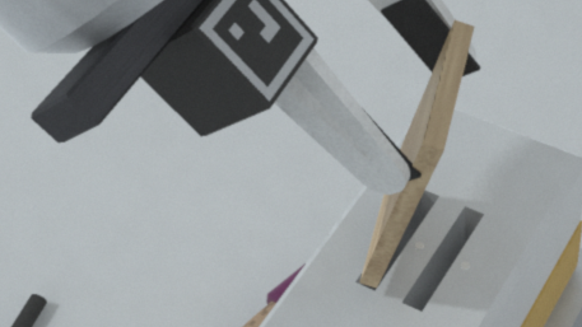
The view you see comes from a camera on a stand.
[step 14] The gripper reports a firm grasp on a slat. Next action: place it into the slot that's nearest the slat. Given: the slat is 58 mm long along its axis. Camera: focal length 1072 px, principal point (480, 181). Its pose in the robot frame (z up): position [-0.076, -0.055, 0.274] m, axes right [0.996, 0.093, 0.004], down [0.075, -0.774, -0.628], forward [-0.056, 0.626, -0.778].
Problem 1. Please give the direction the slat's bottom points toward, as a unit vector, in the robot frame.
[-0.29, 0.12, -0.95]

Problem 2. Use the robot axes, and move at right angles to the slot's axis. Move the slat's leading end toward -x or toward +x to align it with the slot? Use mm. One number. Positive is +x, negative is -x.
+3

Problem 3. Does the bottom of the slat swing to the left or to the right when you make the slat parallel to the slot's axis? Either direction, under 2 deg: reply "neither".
Right

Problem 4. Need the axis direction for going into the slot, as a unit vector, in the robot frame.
[0.00, 0.00, -1.00]

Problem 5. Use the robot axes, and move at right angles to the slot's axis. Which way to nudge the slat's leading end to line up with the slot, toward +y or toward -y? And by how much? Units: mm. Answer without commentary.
+y, 2 mm

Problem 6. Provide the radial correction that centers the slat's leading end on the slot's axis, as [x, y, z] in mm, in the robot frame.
[3.0, 1.9, 0.0]

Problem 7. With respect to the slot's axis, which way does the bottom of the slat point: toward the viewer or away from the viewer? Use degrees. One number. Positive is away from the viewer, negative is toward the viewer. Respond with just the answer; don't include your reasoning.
+11

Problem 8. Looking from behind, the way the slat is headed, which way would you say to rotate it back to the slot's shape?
Clockwise.

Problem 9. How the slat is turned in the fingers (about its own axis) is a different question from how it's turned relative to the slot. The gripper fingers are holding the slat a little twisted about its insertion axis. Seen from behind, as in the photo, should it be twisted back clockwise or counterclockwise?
Clockwise

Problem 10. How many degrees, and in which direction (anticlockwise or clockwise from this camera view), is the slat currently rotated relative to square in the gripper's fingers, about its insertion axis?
12°, anticlockwise

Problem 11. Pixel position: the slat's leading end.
(383, 229)

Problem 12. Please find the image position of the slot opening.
(398, 237)

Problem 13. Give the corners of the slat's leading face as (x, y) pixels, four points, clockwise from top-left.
(389, 174), (405, 179), (376, 288), (359, 283)

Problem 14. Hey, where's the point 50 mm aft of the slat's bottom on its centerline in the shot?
(438, 107)

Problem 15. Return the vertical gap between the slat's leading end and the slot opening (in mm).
5 mm

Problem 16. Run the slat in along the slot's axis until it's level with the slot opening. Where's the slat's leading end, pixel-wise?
(384, 243)

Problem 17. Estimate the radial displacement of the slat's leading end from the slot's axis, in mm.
4 mm
